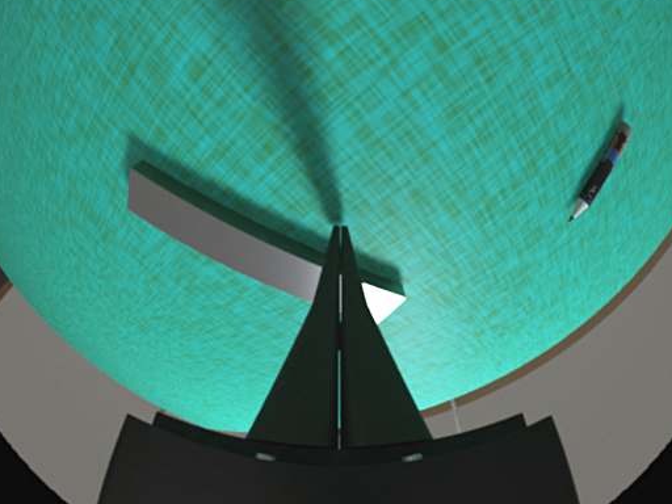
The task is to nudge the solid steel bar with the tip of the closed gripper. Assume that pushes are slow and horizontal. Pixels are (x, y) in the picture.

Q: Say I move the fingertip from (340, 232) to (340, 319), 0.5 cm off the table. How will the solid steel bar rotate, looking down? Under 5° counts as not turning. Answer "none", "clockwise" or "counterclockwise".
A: clockwise
